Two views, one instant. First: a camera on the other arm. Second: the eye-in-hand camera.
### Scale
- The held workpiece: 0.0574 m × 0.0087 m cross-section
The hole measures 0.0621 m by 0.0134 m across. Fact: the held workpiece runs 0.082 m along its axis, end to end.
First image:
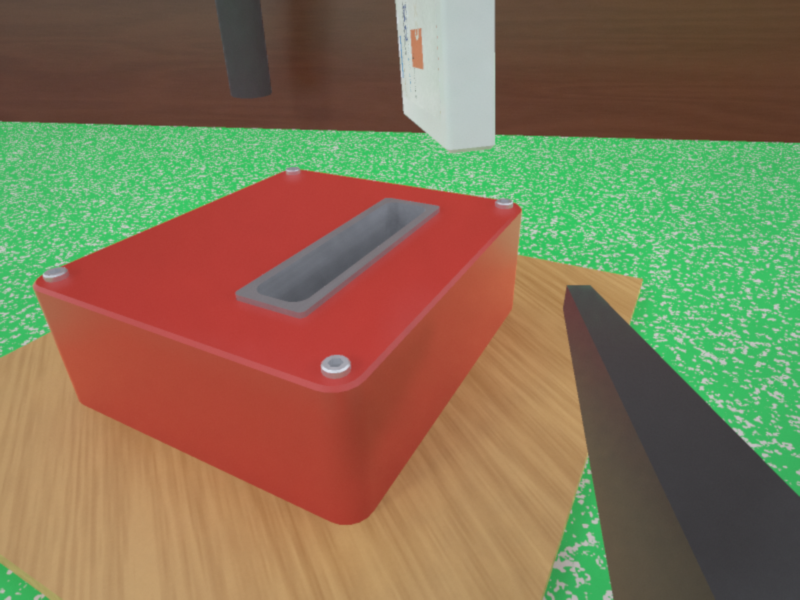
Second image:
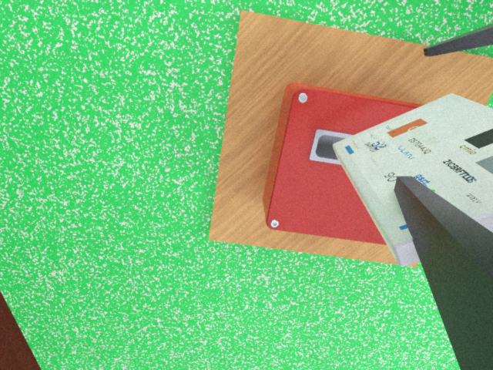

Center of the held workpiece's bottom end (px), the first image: (440, 128)
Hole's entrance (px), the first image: (353, 243)
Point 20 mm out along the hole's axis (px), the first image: (347, 165)
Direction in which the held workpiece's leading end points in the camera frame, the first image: [0.08, 0.90, 0.43]
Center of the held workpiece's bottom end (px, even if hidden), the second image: (392, 127)
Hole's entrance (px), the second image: (368, 153)
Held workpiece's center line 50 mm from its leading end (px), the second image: (445, 170)
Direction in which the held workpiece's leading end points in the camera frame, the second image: [0.03, -0.45, 0.89]
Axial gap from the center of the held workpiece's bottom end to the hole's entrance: 0.0290 m
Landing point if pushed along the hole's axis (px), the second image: (369, 116)
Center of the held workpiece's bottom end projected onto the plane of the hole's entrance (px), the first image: (438, 249)
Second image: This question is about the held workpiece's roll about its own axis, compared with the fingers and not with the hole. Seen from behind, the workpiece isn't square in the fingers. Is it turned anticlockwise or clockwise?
anticlockwise
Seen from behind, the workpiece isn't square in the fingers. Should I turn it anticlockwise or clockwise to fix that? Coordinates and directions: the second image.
clockwise
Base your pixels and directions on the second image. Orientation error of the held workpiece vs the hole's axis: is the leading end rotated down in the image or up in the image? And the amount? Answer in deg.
Up, 4.8 degrees
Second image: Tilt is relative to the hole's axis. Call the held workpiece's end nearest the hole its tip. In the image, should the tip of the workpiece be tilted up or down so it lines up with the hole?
down
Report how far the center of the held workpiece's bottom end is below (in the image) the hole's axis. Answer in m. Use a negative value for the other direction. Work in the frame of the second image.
-0.0216
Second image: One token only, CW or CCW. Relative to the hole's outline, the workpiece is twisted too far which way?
CCW
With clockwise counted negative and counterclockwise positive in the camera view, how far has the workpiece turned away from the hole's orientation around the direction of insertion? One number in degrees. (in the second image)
+35.7°
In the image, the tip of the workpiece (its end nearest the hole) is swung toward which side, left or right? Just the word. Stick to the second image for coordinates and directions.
right
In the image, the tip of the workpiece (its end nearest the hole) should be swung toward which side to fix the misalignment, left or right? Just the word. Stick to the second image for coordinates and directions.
left
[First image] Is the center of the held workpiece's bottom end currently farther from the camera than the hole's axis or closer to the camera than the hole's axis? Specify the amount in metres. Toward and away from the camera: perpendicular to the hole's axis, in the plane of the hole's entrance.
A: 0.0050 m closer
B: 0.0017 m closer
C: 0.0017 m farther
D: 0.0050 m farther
A
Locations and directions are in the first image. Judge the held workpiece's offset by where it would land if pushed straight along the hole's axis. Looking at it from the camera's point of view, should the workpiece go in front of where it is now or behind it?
behind
